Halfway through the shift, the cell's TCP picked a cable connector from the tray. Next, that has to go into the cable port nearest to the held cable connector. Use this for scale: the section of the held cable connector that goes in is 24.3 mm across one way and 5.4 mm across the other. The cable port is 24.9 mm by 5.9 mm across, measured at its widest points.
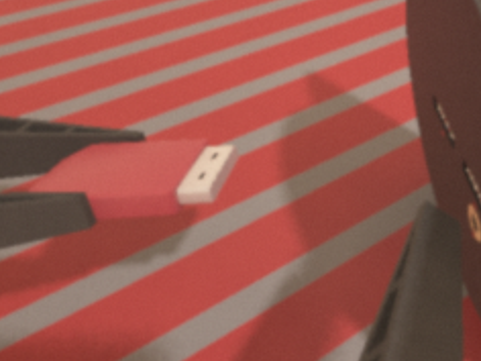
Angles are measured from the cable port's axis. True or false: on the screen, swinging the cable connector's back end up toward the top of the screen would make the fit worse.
True

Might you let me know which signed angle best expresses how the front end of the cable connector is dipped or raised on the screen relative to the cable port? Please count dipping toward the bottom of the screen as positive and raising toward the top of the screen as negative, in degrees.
+10°

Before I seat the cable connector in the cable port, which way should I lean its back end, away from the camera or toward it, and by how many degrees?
Toward the camera, by 9 degrees.
